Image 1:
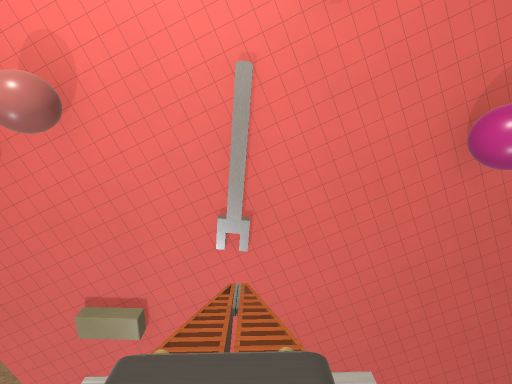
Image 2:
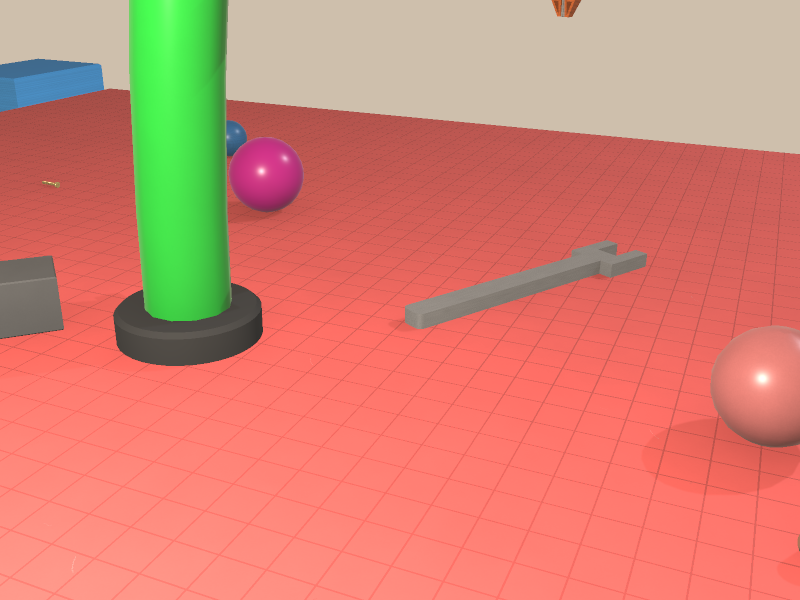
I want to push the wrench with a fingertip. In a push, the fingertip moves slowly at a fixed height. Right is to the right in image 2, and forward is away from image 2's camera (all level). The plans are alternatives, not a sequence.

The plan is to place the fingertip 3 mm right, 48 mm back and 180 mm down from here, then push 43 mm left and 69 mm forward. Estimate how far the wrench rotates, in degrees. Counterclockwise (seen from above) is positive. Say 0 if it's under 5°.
-33

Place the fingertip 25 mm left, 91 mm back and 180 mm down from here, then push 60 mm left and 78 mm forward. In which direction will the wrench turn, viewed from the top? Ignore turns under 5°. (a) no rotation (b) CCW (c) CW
c

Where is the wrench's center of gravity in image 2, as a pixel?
[538, 279]

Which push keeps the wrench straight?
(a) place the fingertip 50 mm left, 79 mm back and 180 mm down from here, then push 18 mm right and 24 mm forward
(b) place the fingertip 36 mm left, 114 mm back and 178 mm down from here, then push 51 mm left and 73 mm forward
(a)

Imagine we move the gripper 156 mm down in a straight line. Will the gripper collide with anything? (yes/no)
no

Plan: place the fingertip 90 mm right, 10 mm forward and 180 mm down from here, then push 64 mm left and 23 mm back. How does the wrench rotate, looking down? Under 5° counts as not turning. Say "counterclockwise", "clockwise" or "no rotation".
no rotation

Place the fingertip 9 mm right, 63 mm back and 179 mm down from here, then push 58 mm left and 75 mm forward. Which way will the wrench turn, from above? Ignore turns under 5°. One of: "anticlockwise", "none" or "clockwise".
clockwise

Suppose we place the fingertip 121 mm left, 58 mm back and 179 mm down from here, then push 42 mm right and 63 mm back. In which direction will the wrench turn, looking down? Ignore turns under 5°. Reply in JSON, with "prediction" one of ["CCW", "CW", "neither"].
{"prediction": "CCW"}
